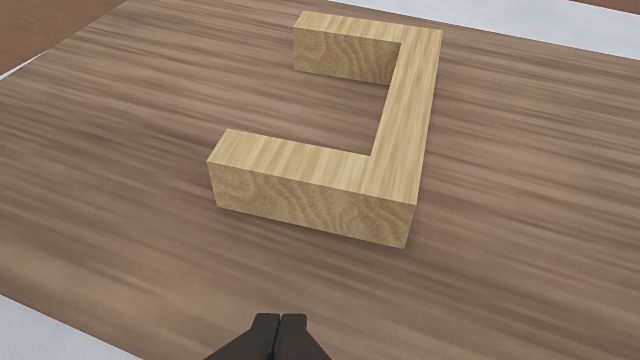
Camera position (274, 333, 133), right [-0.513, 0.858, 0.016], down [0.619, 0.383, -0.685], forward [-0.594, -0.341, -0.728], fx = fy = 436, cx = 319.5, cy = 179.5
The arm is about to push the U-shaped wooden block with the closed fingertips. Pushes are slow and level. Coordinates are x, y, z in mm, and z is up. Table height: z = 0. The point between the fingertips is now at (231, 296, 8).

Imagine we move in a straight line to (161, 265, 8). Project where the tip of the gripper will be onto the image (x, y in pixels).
(313, 154)

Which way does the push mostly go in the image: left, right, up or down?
up

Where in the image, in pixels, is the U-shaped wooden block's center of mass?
(365, 111)

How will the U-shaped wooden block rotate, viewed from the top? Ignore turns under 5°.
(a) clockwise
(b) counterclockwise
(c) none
a
